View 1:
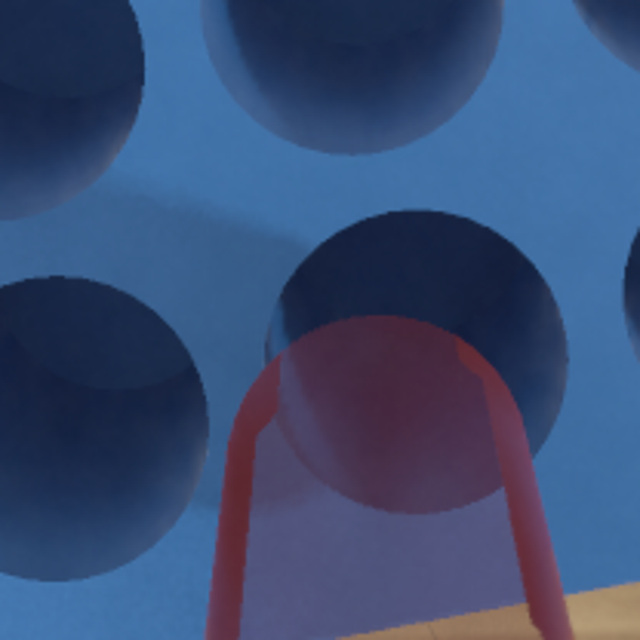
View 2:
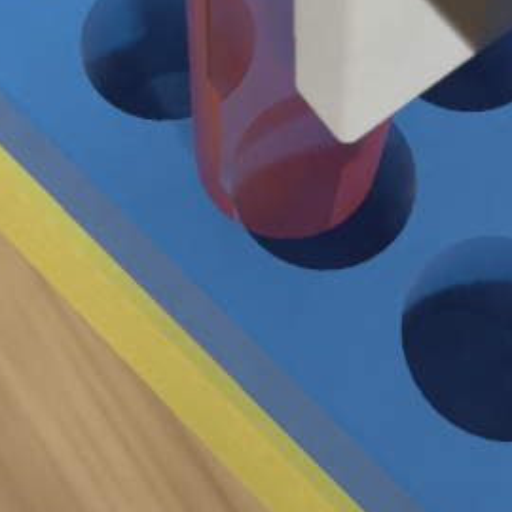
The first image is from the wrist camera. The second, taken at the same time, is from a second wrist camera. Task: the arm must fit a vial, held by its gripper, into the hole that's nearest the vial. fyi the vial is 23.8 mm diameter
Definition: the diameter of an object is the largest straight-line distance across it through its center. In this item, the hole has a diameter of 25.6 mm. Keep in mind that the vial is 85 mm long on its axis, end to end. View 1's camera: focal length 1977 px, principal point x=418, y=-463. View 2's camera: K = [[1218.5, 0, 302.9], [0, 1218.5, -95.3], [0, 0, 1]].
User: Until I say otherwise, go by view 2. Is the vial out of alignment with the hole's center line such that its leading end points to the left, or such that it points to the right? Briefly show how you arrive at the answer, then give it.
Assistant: Leading end at x=286, y=150
20 mm back along its center line: x=293, y=87
If it were straight, that would be at x=287, y=86
The difference has a component of 6.1 px to the right
At about 8.6 px/mm, that's 6.1 / 8.6 = 0.7 mm
Its tail end leans asin(0.7 / 20) = 2° that way, so its leading end points to the left
Final answer: Left
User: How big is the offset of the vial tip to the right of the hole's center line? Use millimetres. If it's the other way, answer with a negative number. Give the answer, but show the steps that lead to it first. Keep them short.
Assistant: Leading end at x=286, y=150, hole at x=323, y=177
Gap along the axis ≈ 9.5 mm
Pushed straight in, it lands at x=285, y=176
Its miss has a component of 38.2 px to the left
Scale that way ≈ 7.32 px/mm
Offset = 38.2 / 7.32 = 5.2 mm
Final answer: -5.2
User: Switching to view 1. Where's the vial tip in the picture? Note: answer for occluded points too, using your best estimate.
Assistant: x=377, y=462
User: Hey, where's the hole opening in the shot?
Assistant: x=416, y=361
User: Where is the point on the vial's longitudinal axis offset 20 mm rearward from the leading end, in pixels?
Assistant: x=384, y=587
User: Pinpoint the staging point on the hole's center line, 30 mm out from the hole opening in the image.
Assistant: x=423, y=538
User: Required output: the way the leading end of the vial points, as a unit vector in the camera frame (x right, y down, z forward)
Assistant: [-0.05, 0.04, 1.00]
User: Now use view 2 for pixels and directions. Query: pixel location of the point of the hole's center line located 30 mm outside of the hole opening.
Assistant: x=332, y=85
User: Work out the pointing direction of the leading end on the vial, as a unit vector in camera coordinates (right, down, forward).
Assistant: [-0.06, 0.53, 0.84]
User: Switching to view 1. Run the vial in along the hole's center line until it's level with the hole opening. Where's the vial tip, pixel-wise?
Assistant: x=377, y=411
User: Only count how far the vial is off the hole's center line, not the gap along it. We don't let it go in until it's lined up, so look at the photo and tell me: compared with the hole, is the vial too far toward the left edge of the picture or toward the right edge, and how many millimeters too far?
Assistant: Toward the left edge, 3.3 mm
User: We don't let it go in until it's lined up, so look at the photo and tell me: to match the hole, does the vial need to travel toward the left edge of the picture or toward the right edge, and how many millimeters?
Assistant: Toward the right edge, 3.3 mm
